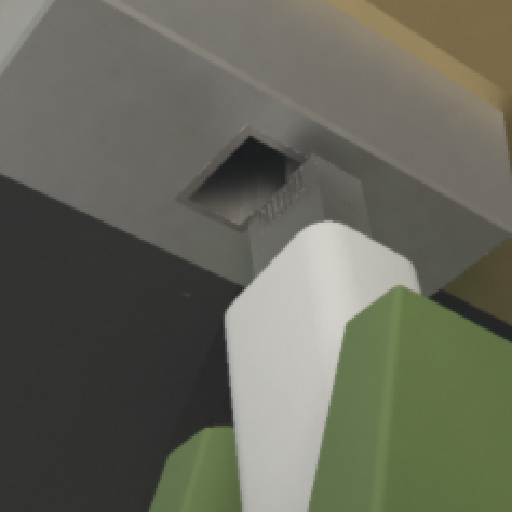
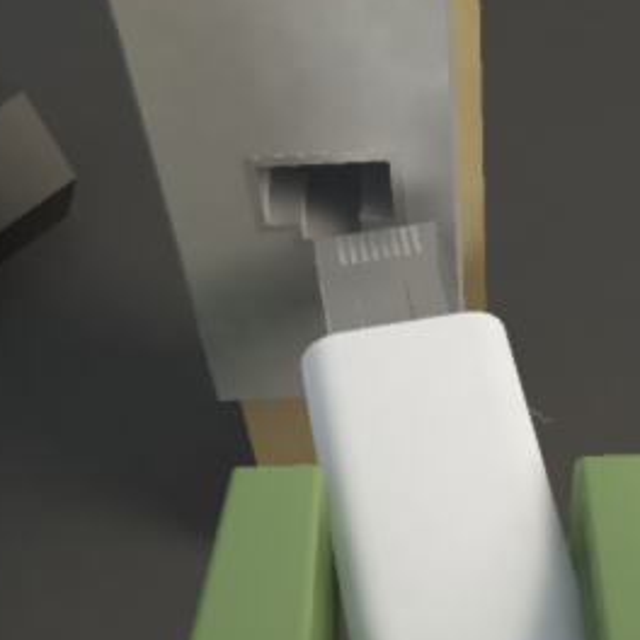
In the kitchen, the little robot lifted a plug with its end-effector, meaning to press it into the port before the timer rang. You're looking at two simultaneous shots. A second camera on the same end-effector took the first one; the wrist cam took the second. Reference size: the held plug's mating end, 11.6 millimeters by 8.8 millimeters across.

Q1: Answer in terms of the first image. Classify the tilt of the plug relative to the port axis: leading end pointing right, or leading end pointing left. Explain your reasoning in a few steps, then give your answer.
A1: Leading end at [303, 200]
20 mm back along its center line: [324, 329]
If it were straight, that would be at [304, 347]
The difference has a component of 19.3 px right
At about 9.99 px/mm, that's 19.3 / 9.99 = 1.9 mm
Its rear end leans asin(1.9 / 20) = 5° that way, so its leading end points left
=> left
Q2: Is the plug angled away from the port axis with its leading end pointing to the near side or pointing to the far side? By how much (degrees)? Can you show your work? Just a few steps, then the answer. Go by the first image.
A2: If it were straight, the plug would be seen about 47° from end-on
It's seen about 40° from end-on
Its rear end leans 47 - 40 = 7° to the near side, so its leading end points to the far side
=> 7° to the far side
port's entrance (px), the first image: [244, 181]
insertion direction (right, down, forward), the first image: [-0.01, -0.83, 0.56]
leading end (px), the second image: [376, 253]
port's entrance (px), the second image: [326, 192]
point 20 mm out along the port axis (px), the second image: [320, 356]
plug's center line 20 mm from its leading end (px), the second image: [414, 415]
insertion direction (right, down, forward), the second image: [-0.01, -0.83, 0.56]
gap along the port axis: 3.4 mm
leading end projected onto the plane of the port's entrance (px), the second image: [376, 228]
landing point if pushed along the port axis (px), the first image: [302, 178]
